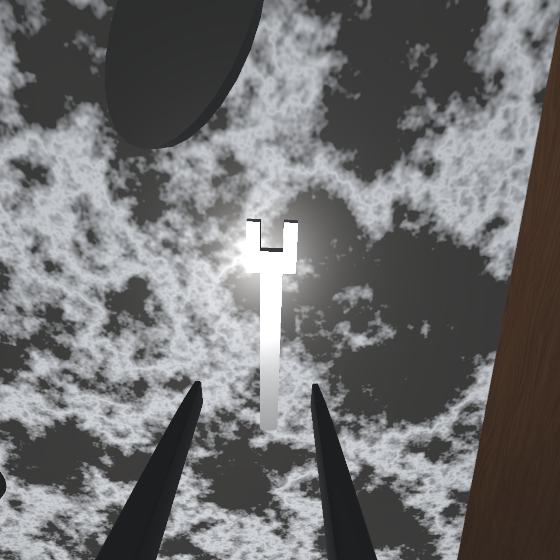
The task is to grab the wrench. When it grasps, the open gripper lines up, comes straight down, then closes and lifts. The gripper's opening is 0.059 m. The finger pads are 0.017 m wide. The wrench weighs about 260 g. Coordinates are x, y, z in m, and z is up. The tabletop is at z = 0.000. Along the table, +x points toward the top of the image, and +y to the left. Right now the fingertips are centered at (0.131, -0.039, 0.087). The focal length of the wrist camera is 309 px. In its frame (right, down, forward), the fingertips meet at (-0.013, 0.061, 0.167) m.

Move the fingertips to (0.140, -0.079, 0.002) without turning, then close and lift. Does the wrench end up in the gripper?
No

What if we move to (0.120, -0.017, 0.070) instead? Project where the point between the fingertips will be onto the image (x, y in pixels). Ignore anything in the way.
(222, 387)

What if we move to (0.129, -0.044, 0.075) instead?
(267, 379)
